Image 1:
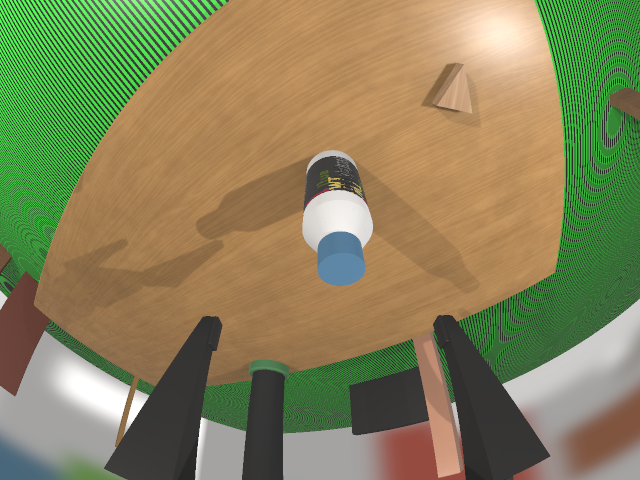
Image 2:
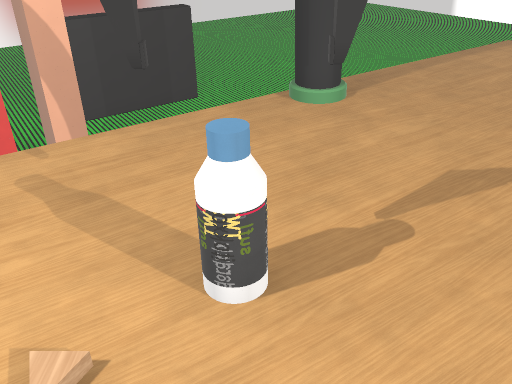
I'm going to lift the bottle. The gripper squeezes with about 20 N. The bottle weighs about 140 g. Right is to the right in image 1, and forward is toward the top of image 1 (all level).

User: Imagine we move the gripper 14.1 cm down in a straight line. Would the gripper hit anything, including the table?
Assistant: Yes
